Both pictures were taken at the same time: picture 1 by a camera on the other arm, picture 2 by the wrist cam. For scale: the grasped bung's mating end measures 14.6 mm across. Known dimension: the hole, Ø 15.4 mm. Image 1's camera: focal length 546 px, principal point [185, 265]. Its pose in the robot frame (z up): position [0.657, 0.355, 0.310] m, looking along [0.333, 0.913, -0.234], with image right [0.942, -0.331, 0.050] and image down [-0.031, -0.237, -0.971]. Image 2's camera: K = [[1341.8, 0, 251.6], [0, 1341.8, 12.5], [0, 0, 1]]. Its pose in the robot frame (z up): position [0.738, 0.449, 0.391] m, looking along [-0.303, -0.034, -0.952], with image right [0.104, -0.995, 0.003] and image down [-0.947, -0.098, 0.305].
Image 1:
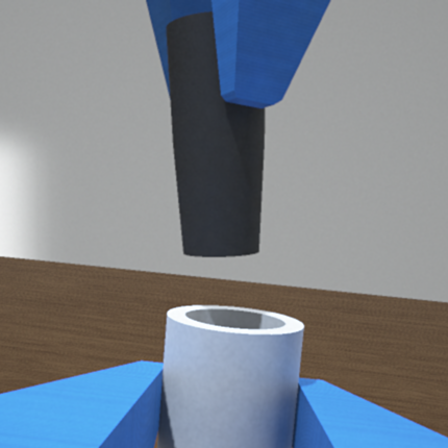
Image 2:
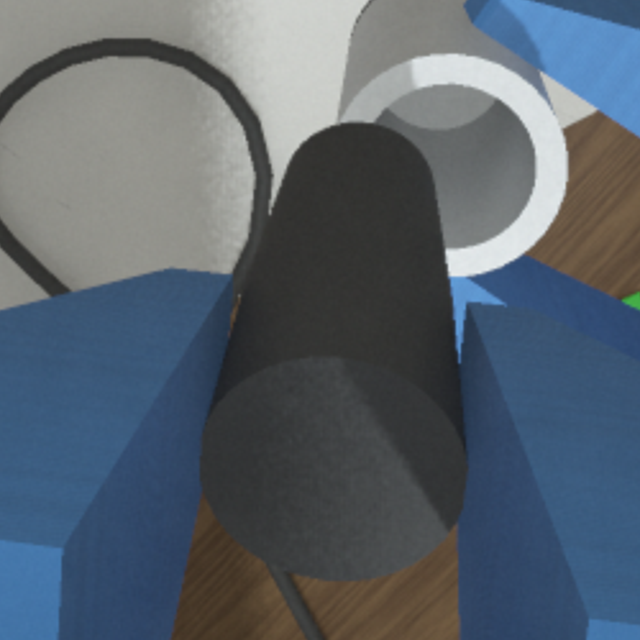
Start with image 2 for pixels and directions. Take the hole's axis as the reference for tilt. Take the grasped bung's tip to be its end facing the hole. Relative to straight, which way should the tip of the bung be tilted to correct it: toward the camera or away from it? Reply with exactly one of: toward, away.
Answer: away
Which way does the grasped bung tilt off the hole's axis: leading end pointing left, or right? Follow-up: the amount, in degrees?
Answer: Right, 1°
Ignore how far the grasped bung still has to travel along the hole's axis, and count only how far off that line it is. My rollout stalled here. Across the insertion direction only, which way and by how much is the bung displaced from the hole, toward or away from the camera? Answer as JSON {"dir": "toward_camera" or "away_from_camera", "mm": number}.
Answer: {"dir": "toward_camera", "mm": 1}
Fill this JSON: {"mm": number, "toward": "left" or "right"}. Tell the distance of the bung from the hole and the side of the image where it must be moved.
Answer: {"mm": 8, "toward": "right"}
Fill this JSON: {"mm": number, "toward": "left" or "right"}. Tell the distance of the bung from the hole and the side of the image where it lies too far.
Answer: {"mm": 8, "toward": "left"}
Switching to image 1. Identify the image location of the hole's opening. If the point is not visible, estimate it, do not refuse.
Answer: [234, 318]
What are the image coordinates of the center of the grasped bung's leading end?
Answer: [221, 252]
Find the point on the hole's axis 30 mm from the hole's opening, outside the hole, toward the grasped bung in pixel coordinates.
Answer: [252, 117]
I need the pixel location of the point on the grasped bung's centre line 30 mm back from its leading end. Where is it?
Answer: [216, 61]
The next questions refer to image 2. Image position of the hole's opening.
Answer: [448, 167]
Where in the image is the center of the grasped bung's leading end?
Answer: [358, 191]
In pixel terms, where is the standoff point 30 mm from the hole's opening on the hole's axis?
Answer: [462, 318]
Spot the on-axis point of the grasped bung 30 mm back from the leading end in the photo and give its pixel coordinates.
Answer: [336, 417]
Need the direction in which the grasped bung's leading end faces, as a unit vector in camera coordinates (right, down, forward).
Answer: [0.12, -0.33, 0.93]
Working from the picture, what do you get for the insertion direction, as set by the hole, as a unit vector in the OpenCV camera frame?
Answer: [0.11, -0.22, 0.97]
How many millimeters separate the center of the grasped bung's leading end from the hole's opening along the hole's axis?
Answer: 9 mm
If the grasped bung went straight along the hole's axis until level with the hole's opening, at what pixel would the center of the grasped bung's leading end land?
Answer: [362, 154]
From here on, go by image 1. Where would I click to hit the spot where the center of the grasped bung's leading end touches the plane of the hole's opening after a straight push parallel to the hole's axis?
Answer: [216, 308]
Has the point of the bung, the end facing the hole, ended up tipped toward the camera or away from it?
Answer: Away from it
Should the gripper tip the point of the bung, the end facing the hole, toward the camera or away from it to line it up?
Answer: Toward the camera
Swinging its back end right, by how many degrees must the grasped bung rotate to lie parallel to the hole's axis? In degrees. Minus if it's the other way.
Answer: +6
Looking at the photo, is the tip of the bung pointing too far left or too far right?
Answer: It's pointing too far right.
